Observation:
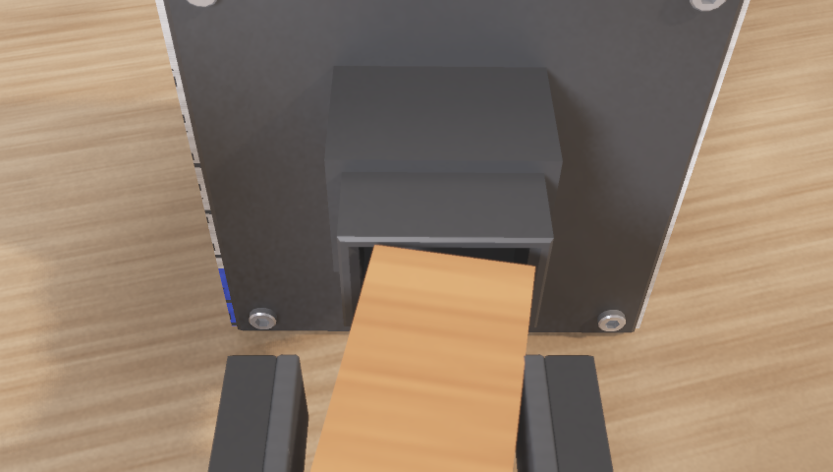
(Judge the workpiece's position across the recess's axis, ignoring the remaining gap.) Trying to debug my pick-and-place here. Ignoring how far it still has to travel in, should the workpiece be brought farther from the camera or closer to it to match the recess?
Farther
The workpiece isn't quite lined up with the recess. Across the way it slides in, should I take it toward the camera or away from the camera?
away
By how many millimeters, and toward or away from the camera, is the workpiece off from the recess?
3.1 mm toward the camera.
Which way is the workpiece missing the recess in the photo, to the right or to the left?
It's missing it to the right.
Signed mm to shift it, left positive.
1.3 mm
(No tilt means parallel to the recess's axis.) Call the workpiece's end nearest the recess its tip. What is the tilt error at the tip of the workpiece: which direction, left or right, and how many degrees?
Right, 10°
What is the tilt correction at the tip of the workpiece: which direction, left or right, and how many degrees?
Left, 10°
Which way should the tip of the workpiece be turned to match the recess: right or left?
Left
